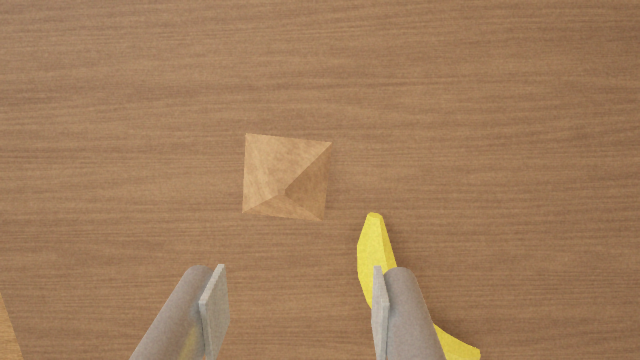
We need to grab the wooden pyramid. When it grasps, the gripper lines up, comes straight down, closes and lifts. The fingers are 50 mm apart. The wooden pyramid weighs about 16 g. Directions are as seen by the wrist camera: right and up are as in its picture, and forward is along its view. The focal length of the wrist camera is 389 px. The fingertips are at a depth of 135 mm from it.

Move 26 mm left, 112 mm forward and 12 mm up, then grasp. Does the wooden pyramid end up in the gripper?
No.
